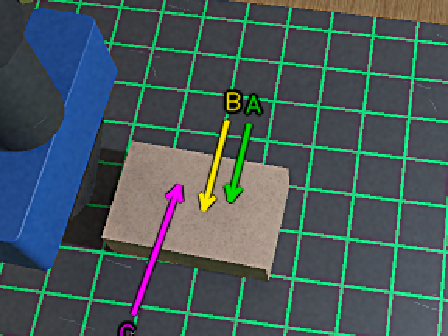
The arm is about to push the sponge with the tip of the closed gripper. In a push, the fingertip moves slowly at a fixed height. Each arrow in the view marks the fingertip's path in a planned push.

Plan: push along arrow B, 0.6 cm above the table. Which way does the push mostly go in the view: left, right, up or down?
down

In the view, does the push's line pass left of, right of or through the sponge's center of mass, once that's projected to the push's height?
Through it

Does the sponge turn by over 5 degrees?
No.
